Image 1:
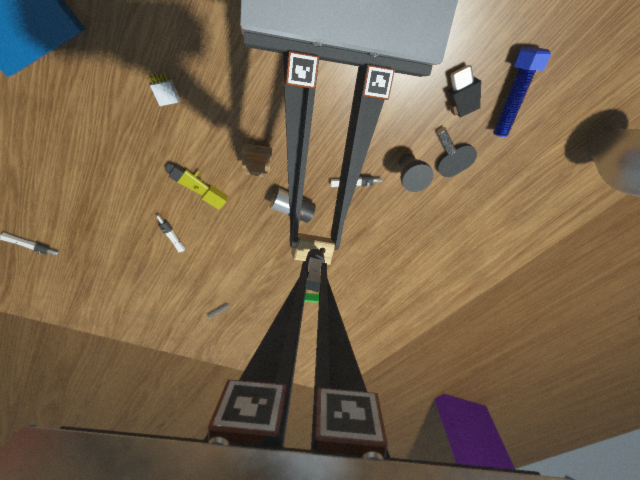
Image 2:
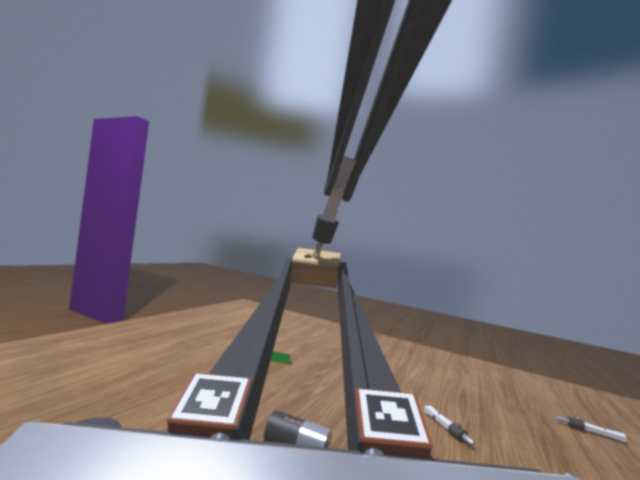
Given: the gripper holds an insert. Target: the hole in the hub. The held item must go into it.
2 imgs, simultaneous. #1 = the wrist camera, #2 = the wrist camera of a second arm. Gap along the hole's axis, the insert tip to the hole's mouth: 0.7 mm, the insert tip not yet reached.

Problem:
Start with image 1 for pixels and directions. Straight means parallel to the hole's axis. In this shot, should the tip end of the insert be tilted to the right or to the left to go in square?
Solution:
It should be tilted to the left.

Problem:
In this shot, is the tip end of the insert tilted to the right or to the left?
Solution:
It's tilted to the right.

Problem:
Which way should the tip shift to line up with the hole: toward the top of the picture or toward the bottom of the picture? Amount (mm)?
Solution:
0.7 mm down

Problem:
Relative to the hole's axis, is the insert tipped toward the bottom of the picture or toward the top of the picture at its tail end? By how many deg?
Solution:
0.5° down

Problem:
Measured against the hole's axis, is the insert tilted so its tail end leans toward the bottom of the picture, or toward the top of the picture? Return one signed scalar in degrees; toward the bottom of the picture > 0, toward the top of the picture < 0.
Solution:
0.5

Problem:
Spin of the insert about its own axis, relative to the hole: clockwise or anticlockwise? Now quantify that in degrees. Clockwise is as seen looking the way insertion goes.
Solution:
Unclear from this view: probably between 11.0° clockwise and 24.0° anticlockwise. A closer look or another angle would help.
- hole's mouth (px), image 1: (322, 250)
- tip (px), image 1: (316, 250)
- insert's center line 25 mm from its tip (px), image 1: (315, 262)
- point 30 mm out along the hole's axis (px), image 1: (332, 265)
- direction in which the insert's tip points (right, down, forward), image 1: [0.05, -0.29, 0.96]
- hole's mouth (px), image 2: (308, 256)
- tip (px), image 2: (315, 256)
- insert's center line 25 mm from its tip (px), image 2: (328, 218)
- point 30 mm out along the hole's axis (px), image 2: (310, 209)
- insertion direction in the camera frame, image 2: [-0.05, 0.90, 0.43]
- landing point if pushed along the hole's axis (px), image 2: (315, 257)
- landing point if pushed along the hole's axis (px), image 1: (316, 250)
